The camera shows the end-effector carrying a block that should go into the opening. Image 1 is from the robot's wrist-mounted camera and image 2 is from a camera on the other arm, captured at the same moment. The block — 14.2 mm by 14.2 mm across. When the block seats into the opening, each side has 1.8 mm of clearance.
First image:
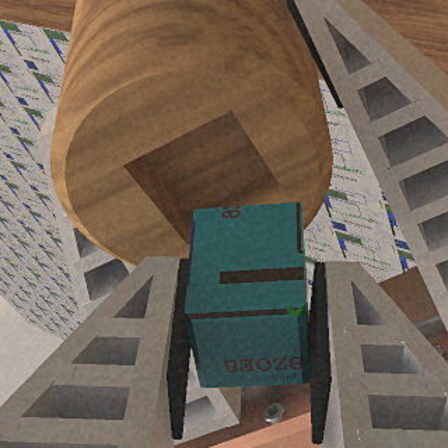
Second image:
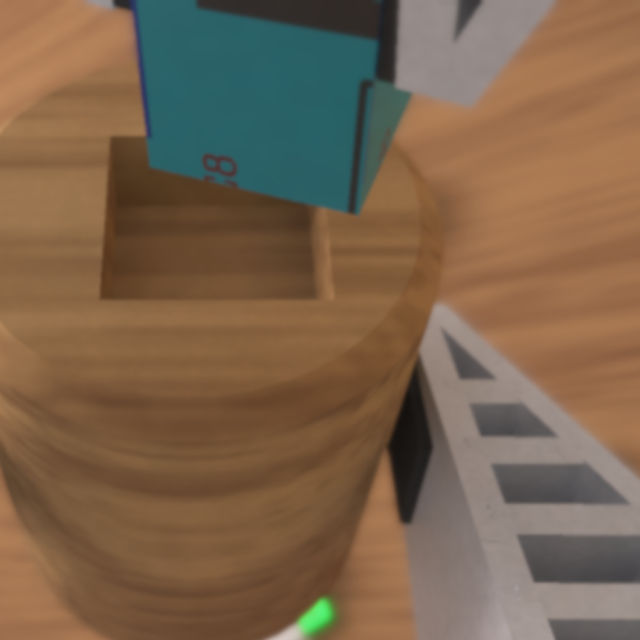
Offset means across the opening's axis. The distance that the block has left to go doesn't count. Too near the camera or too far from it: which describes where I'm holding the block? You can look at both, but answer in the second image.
Too near the camera.

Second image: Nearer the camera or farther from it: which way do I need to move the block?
Farther from it.

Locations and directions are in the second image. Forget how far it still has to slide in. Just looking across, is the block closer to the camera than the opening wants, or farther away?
closer

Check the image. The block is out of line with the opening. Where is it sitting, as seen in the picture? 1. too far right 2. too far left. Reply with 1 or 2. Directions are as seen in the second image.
1

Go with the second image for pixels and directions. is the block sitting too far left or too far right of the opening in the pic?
too far right

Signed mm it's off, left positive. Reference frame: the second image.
-4.9 mm

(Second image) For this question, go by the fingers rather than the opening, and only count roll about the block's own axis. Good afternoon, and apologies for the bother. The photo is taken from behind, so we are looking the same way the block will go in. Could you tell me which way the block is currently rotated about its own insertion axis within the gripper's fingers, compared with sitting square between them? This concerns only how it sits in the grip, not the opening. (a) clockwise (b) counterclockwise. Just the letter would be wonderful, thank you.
b

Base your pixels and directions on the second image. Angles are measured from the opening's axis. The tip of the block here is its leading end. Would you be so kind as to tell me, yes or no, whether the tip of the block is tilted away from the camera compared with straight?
No

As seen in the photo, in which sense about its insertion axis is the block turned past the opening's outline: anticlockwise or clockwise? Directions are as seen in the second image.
clockwise

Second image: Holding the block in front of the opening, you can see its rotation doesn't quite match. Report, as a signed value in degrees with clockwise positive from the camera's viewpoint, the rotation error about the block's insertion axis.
+22 degrees

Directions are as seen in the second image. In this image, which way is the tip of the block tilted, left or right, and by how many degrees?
Right, 4 degrees

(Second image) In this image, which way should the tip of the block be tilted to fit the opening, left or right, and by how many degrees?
Left, 4 degrees

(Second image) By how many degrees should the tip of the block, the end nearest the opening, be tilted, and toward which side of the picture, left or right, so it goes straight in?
4° to the left
